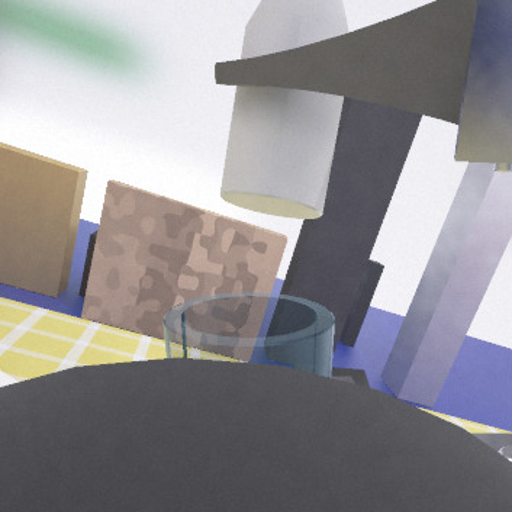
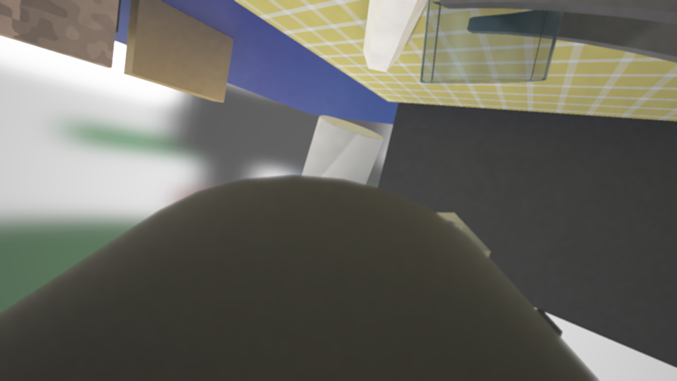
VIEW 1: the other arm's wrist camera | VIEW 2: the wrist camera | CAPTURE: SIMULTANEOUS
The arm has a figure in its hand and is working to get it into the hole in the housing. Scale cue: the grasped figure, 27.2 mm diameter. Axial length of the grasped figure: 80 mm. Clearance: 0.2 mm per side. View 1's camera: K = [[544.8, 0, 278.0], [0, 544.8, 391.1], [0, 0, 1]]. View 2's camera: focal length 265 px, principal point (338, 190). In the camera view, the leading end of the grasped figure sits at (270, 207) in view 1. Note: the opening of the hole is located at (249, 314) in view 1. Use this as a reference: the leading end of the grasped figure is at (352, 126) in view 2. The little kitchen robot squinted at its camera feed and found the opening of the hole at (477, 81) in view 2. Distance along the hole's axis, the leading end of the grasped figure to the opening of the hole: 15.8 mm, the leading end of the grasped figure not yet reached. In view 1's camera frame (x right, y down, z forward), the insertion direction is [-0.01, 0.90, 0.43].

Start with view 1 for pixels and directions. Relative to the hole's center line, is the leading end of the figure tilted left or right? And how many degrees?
Left, 10°
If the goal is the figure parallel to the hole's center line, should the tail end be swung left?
Yes
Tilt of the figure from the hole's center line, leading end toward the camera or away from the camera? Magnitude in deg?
Toward, 16°
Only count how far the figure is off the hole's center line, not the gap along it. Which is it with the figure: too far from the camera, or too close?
Too far from the camera, 42.4 mm.
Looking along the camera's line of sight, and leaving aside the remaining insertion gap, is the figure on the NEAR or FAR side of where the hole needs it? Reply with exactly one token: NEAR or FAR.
FAR
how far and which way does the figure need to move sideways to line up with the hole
4.9 mm left
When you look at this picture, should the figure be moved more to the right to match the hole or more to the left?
left
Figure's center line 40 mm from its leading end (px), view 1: (298, 42)
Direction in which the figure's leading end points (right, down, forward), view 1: [-0.17, 0.97, 0.16]
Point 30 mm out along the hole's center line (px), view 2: (462, 174)
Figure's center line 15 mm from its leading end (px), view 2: (340, 160)
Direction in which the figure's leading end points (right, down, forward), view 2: [0.32, -0.88, -0.34]
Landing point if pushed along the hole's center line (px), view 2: (352, 84)
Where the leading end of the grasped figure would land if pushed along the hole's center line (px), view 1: (270, 267)
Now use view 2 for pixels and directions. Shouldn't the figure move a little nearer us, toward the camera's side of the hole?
Yes
